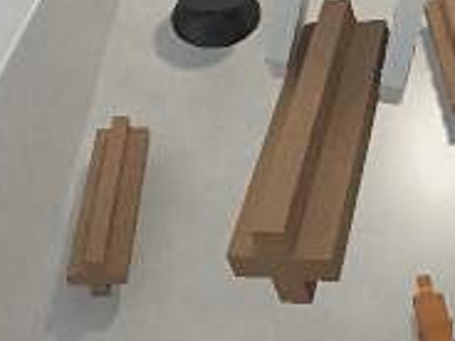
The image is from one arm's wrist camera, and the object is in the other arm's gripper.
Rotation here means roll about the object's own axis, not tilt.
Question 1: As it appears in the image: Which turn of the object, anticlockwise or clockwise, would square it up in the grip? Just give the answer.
Clockwise
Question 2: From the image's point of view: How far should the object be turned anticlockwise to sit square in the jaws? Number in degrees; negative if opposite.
-19.4
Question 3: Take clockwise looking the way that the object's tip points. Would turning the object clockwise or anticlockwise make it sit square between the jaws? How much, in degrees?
Anticlockwise, 19.4°
